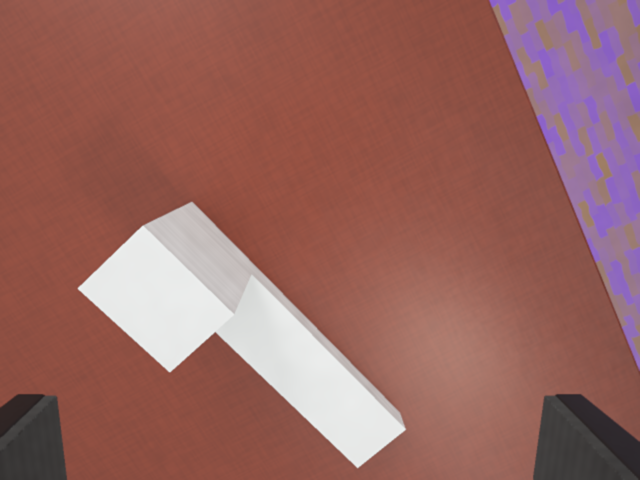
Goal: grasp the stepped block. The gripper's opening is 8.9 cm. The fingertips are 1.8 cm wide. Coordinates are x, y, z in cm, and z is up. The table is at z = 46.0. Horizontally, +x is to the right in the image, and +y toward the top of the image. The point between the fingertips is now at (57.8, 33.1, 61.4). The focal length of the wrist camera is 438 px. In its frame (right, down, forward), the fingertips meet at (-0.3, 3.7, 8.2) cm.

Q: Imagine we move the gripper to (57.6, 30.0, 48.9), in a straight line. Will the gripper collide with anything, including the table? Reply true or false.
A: true

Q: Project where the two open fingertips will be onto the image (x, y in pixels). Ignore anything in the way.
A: (208, 326) and (393, 327)

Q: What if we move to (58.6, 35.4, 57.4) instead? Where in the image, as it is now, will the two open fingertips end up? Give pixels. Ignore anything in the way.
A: (165, 262) and (500, 265)
